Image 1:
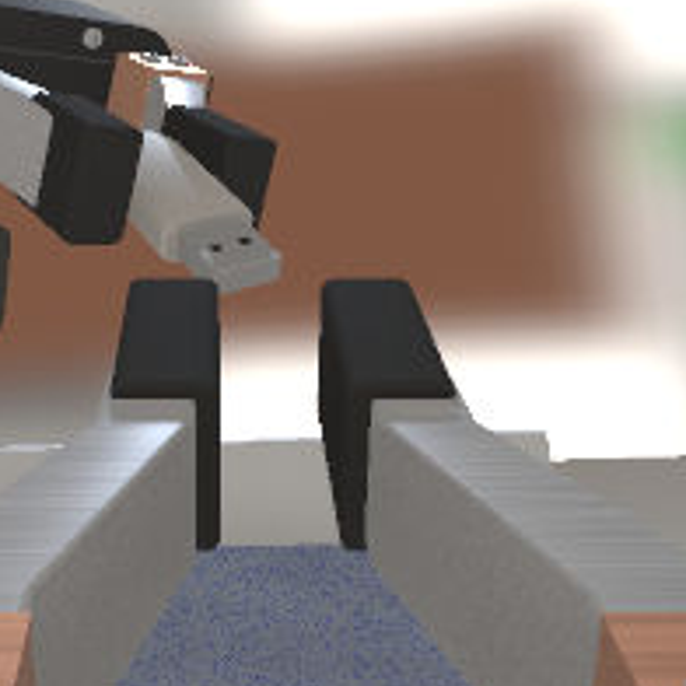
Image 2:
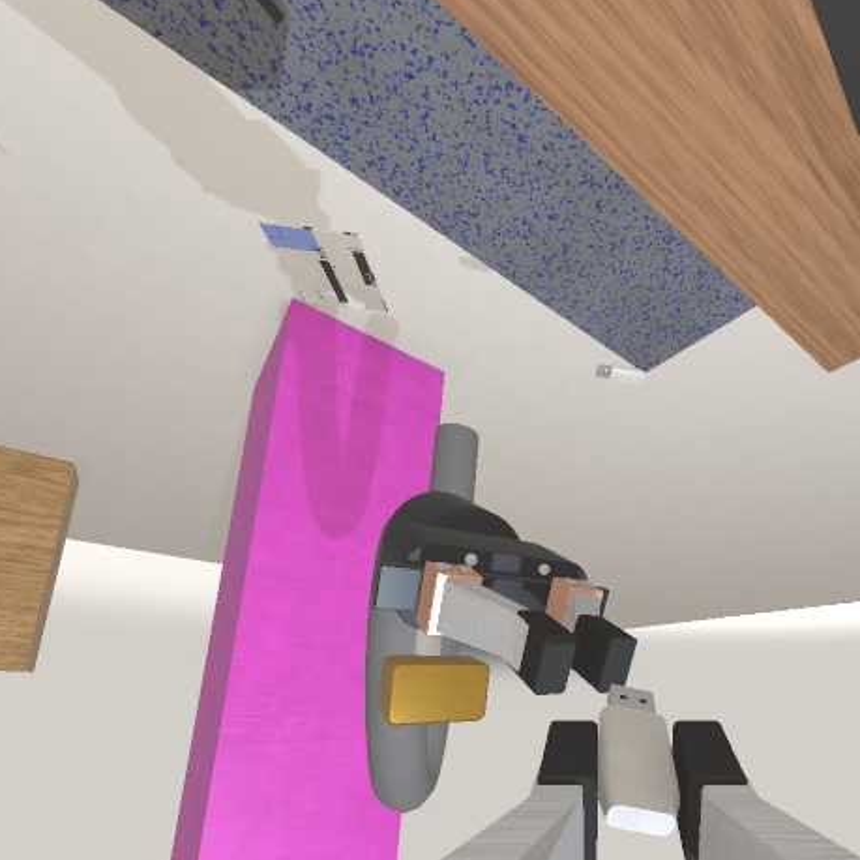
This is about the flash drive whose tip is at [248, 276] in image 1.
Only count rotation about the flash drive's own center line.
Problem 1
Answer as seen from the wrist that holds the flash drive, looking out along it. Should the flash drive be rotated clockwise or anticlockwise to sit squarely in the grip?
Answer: anticlockwise
